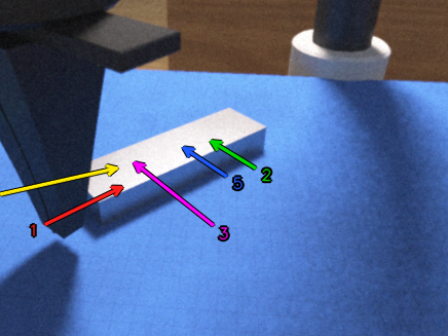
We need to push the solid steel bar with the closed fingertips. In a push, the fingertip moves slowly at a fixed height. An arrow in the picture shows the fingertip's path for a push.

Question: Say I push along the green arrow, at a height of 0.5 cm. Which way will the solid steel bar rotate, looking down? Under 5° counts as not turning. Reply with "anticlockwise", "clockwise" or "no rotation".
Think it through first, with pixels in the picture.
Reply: The push goes from (254, 167) to (211, 141).
In the picture, it goes mostly left.
The center of mass is at (175, 158).
The push's line passes above the center of mass.
Pushing left, above the center of mass, turns it counterclockwise.
Answer: anticlockwise
